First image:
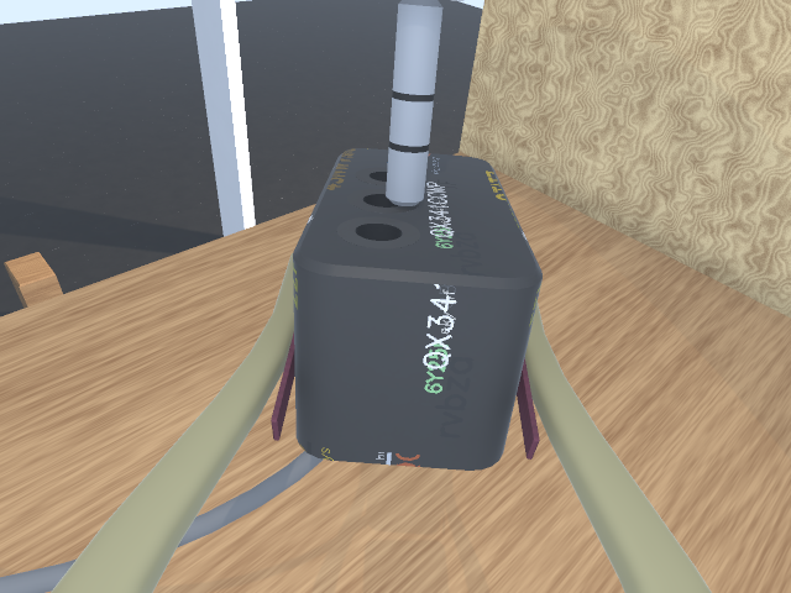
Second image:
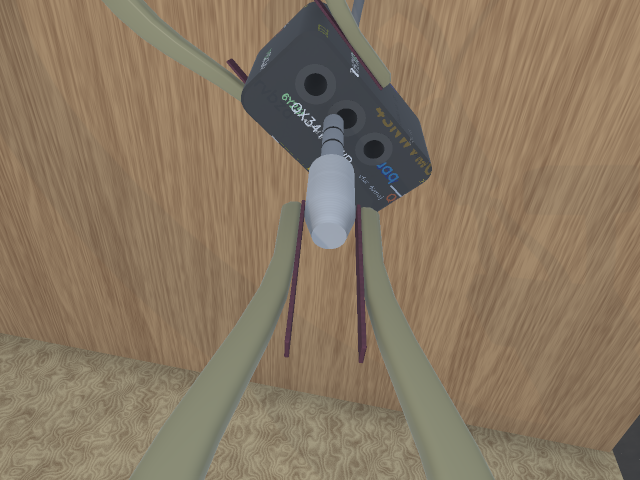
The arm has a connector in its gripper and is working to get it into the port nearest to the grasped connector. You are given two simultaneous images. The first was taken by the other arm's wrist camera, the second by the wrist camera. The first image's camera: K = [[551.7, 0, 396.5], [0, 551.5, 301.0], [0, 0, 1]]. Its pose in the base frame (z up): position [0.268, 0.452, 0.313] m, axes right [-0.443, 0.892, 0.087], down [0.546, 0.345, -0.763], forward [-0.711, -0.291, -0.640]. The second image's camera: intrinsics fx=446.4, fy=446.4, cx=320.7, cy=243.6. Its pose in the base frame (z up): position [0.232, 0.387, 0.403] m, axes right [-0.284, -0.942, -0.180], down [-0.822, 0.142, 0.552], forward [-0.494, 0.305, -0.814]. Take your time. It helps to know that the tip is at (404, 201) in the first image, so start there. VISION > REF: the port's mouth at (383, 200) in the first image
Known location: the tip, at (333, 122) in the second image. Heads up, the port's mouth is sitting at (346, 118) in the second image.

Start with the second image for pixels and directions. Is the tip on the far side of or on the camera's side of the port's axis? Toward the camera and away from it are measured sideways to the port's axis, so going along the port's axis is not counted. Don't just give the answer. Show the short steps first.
The second image: tip at (333, 122), port at (346, 118)
The first image: tip at (404, 201), port at (383, 200)
Let g be the gap along the axis, d the offset away from the second image's camera, and s the offset to the right in the second image
s ≈ -3.9 mm
In the second image it looks 1.0 mm out along the axis: 0.44 g + 0.9 d + 0.03 s = 1.0
In the first image it looks 0.0 mm out along the axis: 0.95 g + 0.24 d + 0.22 s = 0.0
Solving: g = 0.7 mm, d = 0.9 mm
Final answer: far side
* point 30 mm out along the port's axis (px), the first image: (396, 1)
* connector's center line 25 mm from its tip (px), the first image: (418, 36)
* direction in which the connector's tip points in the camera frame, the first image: [-0.07, 0.87, 0.48]
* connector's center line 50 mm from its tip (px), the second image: (329, 221)
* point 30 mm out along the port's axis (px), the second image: (346, 170)
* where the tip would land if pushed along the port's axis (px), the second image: (333, 121)
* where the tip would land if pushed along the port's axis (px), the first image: (403, 206)
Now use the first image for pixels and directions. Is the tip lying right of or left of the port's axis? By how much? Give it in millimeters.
right, 3.5 mm
